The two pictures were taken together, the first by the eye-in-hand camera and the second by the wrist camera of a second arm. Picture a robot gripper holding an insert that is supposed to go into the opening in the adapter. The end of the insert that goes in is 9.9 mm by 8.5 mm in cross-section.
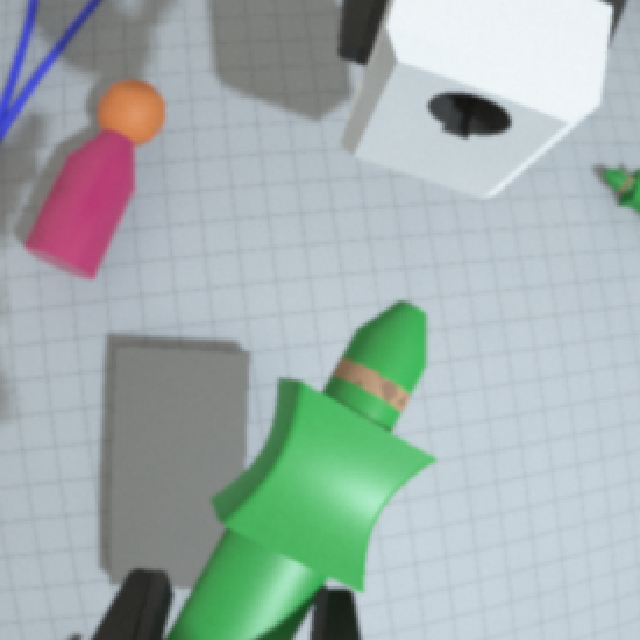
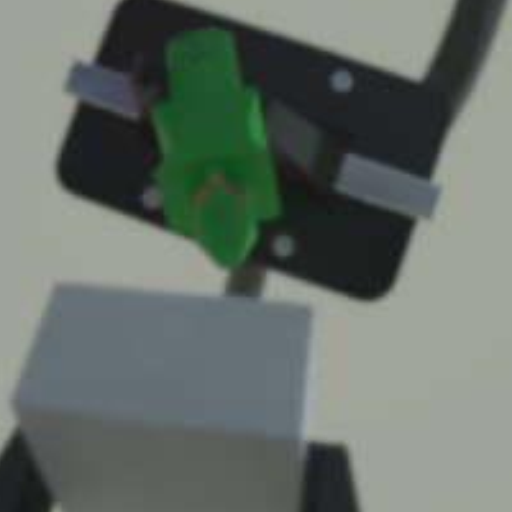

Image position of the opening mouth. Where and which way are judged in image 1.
(469,114)

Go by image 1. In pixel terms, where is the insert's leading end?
(413,308)

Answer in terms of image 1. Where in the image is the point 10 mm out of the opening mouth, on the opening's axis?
(450,194)

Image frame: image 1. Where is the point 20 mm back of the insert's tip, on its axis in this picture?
(323,472)

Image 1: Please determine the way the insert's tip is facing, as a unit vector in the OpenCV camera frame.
[0.48, -0.86, 0.17]

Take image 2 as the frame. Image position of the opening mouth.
(204,422)

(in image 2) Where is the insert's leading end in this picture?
(228,261)

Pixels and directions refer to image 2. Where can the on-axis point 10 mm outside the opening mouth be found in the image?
(217,354)

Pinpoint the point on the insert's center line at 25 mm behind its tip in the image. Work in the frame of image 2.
(212,144)

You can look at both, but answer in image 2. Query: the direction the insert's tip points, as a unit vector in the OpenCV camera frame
[0.17, 0.62, -0.77]

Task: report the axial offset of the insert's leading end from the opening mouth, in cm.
2.2

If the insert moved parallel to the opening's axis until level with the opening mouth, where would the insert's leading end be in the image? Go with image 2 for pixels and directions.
(200,403)

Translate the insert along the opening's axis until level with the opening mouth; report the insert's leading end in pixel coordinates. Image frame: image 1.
(457,127)

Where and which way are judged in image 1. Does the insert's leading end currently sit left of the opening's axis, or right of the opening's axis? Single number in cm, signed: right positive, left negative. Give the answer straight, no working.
-0.1

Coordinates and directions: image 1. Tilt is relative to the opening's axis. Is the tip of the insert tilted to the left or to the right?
The tip is tilted to the right.

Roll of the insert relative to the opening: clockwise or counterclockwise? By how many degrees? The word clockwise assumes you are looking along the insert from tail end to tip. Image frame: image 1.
7.4° clockwise

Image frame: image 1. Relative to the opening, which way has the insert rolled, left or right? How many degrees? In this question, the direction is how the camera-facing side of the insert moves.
7.4° right

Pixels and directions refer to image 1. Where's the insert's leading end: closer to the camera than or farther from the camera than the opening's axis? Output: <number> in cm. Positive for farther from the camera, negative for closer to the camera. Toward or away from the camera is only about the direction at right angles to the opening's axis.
0.4

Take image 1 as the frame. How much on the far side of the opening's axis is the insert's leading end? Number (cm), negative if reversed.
0.4

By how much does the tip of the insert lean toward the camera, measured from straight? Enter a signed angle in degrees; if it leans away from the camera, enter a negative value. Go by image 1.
-2.2°

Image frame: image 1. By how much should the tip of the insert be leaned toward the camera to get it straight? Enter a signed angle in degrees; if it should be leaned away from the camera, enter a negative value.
2.2°
